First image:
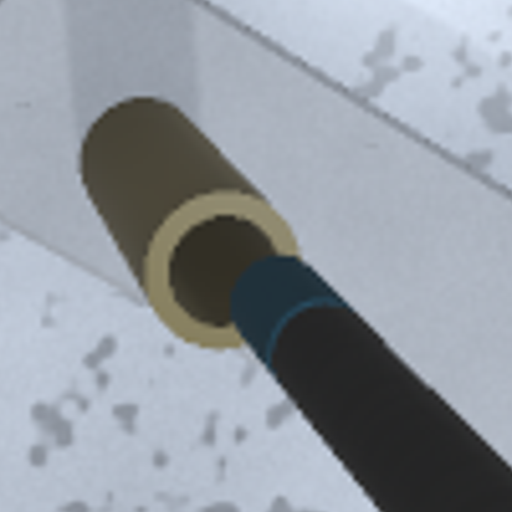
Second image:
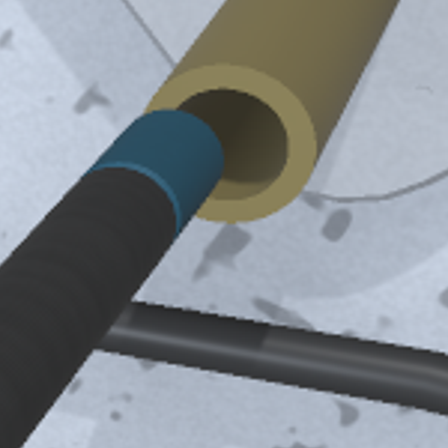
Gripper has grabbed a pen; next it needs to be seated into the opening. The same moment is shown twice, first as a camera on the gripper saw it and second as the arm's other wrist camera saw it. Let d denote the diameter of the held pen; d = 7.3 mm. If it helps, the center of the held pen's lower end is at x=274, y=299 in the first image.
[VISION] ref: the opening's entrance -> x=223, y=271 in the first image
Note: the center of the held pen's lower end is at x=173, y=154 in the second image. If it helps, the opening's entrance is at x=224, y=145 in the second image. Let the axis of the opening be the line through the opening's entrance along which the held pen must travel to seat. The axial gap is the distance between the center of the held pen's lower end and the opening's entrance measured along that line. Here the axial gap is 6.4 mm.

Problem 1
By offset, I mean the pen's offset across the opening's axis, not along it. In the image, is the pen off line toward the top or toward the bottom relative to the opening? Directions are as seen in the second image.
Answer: Toward the top
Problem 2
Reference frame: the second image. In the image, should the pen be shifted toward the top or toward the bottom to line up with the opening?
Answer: Toward the bottom
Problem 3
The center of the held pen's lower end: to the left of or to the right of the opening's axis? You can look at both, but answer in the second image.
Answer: Left
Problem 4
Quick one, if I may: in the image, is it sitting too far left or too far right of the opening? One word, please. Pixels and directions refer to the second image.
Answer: left
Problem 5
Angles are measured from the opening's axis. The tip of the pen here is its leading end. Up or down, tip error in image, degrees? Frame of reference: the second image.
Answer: Down 1.7°
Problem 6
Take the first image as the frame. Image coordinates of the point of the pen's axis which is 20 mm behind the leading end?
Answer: x=350, y=385
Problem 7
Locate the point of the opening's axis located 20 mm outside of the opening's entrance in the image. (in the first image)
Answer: x=280, y=345
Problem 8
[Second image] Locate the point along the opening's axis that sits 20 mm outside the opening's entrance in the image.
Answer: x=157, y=251
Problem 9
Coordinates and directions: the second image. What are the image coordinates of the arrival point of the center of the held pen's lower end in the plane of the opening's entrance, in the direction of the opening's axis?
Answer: x=194, y=123
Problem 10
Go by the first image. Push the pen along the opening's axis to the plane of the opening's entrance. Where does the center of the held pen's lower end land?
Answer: x=256, y=277
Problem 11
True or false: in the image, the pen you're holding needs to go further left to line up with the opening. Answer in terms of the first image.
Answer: True
